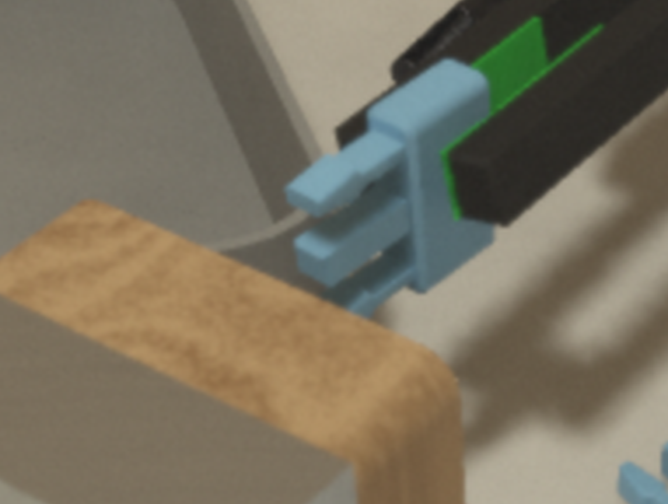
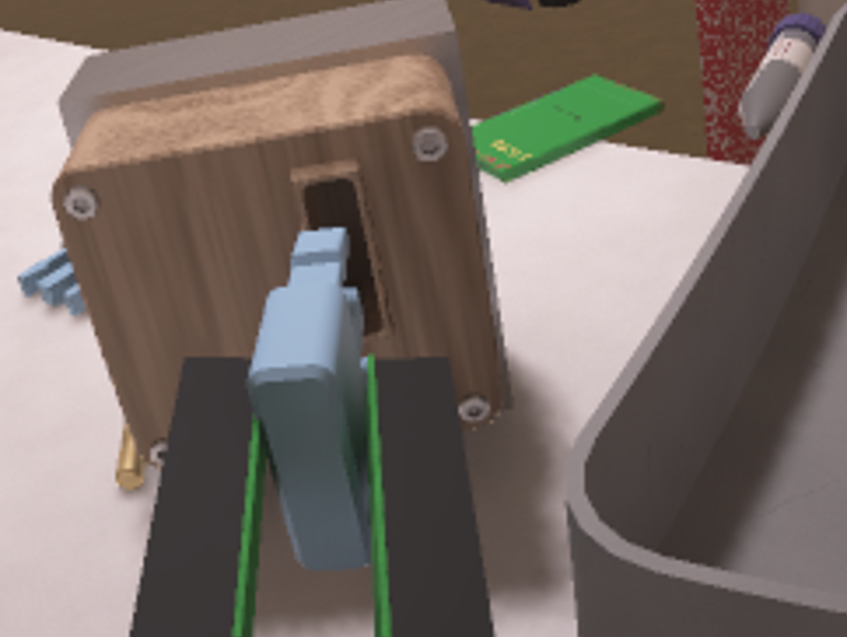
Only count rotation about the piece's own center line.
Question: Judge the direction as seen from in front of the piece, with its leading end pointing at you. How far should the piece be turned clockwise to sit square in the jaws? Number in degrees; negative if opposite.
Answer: -10.4

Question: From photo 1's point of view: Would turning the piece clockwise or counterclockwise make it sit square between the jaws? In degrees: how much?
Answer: 10.4° counterclockwise

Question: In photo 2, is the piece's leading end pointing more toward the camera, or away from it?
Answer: away
